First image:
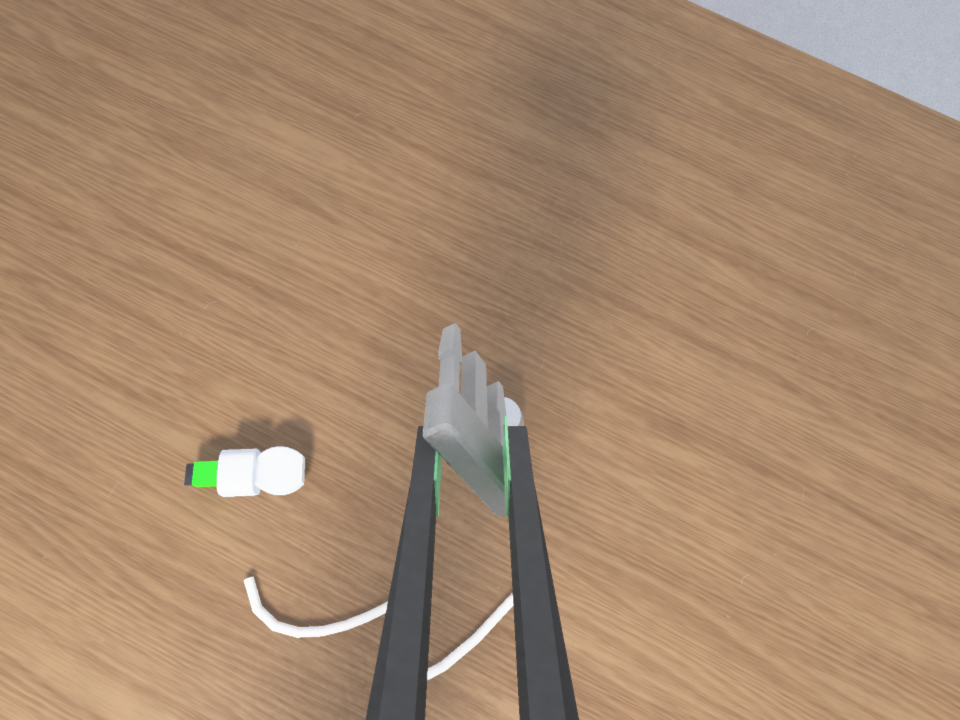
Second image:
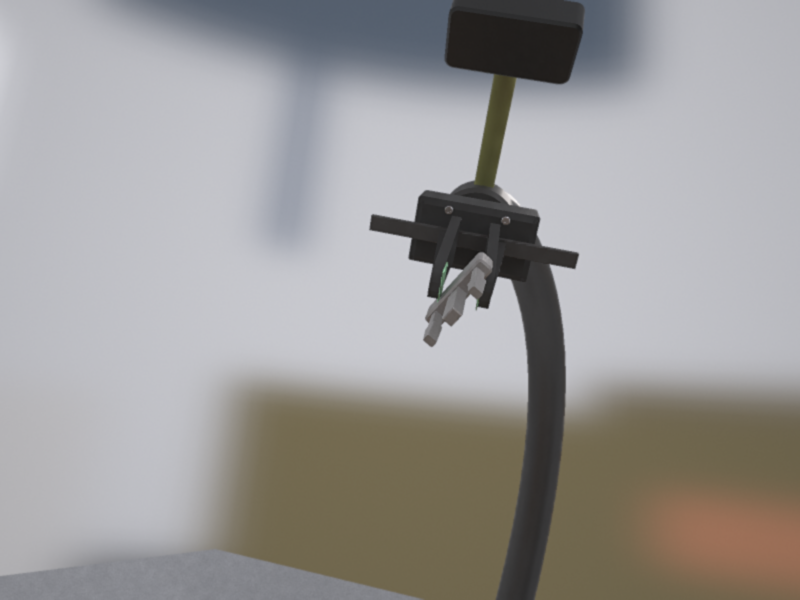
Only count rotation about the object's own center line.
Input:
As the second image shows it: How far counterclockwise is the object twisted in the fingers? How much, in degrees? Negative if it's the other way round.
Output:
-31
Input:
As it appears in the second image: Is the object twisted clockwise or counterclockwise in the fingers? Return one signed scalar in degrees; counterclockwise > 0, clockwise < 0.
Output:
-31
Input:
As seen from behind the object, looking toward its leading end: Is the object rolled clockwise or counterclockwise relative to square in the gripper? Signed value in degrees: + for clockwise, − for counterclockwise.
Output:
-31
